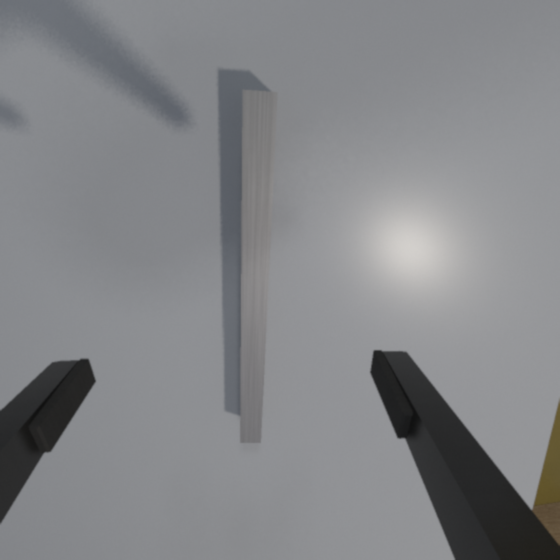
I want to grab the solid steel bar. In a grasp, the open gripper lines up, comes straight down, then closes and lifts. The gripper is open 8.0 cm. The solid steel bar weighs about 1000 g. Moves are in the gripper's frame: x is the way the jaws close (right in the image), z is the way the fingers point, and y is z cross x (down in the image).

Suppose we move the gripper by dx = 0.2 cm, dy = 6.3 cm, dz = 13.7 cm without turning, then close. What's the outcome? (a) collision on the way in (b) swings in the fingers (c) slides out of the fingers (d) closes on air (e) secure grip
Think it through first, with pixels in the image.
Open fingertips: (203, 309) and (311, 307)
Their height above the table: 1.1 cm
Way in: clear.
The fingers overlap it by 1.6 cm from their tips.
Width at the pads: 1.8 cm
Once gripped, the pads press on it head-on.
Weight: about 1000 g
Center of mass: (254, 301), 0.7 cm horizontally from the middle of where it's gripped
The pads can hold that.
Answer: e

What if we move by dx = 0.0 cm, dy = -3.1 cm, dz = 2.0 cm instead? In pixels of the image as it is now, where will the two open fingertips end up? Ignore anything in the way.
(98, 242) and (364, 238)

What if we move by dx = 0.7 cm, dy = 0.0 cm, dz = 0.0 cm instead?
(118, 368) and (394, 360)
